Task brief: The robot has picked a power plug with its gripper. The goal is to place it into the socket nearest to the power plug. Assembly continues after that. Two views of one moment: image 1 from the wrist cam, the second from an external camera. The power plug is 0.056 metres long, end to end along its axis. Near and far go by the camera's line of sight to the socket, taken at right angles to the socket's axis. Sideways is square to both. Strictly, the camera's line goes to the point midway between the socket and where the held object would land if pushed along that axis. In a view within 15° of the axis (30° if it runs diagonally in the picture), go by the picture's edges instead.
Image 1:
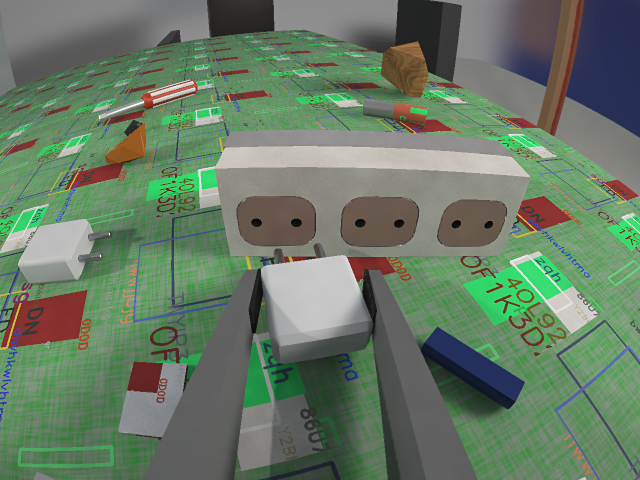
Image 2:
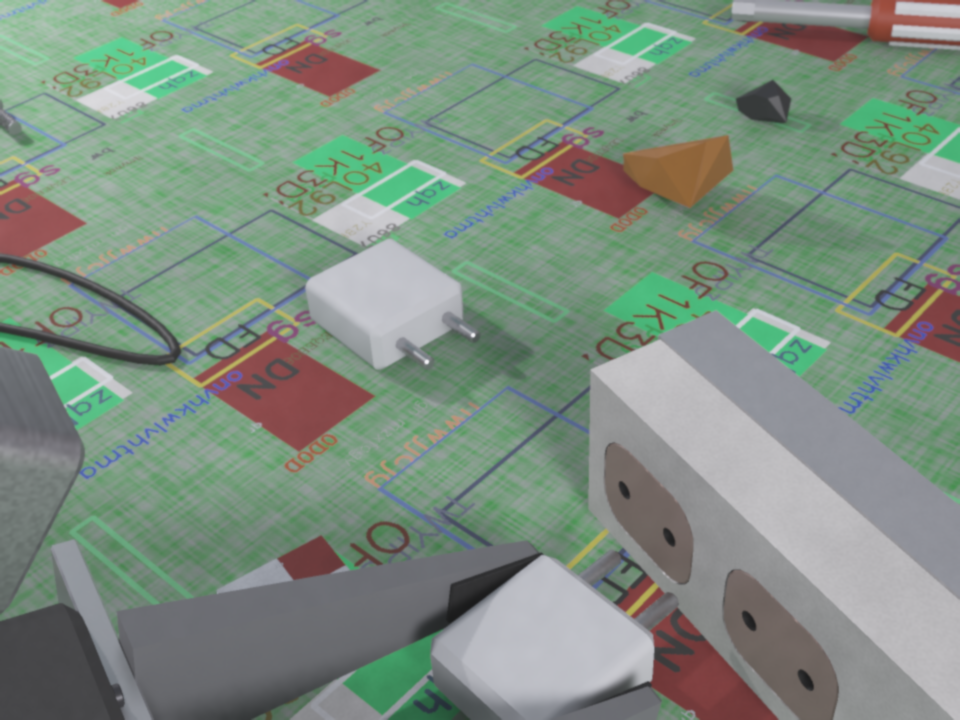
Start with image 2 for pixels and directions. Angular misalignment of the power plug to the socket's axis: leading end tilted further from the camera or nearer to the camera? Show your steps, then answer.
If it were straight, the power plug would be seen about 66° from end-on
It's seen about 60° from end-on
Its rear end leans 66 - 60 = 6° nearer to the camera, so its leading end points further from the camera
Final answer: further
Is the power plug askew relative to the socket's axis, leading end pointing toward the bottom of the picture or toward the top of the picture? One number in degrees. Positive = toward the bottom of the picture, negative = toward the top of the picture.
-10
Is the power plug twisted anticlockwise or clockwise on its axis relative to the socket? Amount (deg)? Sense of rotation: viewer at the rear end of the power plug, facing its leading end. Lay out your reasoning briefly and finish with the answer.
Across its leading end, its midline runs from (610, 551) to (679, 603)
Matched to the socket, that would run from (610, 551) to (679, 603)
So it's rolled about 0°
Final answer: 0 deg
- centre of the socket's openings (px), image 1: (276, 222)
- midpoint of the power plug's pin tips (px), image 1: (297, 248)
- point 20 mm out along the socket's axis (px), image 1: (272, 250)
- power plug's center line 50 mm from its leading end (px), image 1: (320, 335)
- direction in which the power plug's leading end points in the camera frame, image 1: [-0.19, -0.62, 0.76]
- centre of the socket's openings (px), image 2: (646, 513)
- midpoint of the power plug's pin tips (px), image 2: (644, 576)
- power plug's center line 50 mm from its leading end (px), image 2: (497, 696)
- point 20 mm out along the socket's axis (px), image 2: (580, 545)
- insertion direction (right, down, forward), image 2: [0.86, -0.35, 0.36]
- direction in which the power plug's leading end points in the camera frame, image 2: [0.74, -0.46, 0.49]
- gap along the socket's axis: 7.7 mm
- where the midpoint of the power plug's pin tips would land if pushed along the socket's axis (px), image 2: (668, 563)
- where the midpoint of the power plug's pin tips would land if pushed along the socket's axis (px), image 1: (298, 238)
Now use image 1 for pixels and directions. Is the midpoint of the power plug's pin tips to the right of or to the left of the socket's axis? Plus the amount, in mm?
right, 11.3 mm
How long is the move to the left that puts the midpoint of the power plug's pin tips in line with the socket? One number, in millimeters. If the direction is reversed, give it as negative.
11.3
